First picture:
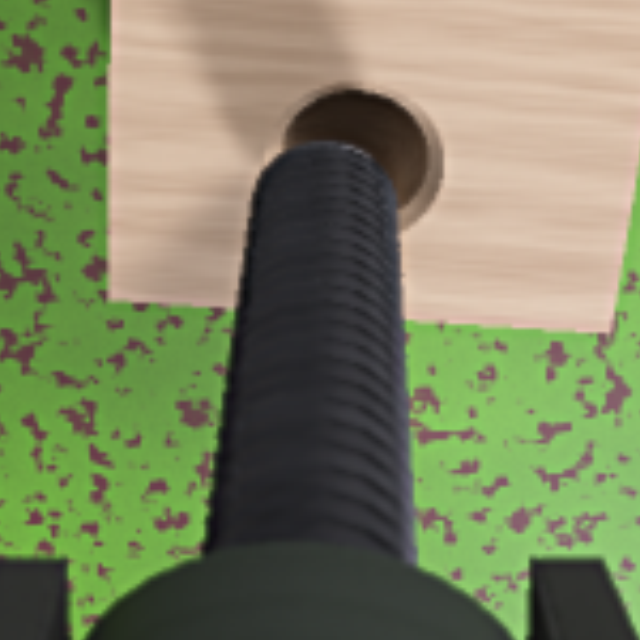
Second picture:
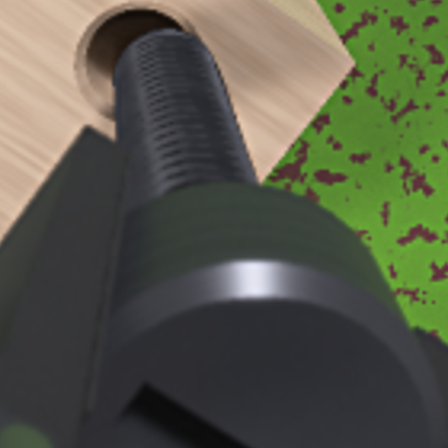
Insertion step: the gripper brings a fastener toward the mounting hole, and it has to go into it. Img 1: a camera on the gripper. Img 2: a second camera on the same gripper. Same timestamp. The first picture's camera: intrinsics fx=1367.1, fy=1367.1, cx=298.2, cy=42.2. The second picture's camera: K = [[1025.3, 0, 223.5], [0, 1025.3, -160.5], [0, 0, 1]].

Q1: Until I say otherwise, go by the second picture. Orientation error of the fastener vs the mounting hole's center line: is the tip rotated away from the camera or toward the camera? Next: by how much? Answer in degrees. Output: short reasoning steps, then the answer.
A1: If it were straight, the fastener would be seen about 22° from end-on
It's seen about 20° from end-on
Its tail end leans 22 - 20 = 2° toward the camera, so its tip points away from the camera
Answer: Away, 2°

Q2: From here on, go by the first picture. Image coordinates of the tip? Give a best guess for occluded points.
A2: (323, 202)

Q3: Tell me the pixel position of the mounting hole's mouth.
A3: (354, 165)

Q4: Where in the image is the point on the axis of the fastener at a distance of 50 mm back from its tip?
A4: (313, 454)

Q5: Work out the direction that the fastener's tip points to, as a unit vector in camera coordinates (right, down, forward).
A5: [0.04, -0.40, 0.92]

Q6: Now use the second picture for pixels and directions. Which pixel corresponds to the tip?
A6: (166, 79)

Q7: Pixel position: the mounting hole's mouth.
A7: (140, 64)

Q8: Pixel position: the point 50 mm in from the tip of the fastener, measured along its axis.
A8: (192, 209)

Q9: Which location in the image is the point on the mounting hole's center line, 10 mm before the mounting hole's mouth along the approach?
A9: (141, 84)

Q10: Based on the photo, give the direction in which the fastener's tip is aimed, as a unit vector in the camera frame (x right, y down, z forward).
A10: [-0.13, -0.12, 0.98]

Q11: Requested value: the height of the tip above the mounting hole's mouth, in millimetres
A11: 6.9 mm

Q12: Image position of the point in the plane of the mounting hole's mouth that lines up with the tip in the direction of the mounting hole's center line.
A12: (164, 65)

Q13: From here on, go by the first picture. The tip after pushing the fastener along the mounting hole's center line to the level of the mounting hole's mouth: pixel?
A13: (324, 179)

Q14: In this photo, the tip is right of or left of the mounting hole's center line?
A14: Left

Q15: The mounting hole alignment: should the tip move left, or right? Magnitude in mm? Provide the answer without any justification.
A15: Right, 4.1 mm
